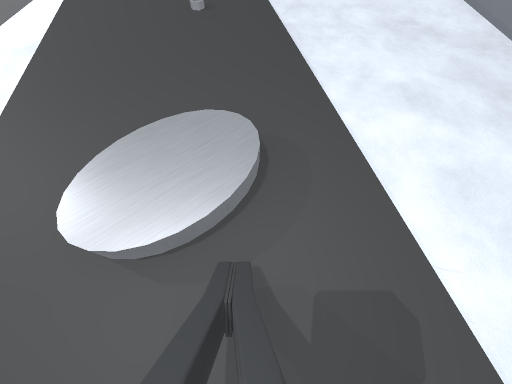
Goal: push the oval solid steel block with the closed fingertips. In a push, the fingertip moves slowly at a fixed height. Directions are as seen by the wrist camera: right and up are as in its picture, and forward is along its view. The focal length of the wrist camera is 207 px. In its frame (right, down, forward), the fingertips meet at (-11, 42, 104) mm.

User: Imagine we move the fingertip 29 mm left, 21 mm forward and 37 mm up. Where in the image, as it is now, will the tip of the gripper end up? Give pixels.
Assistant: (189, 200)

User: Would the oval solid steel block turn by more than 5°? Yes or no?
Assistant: No
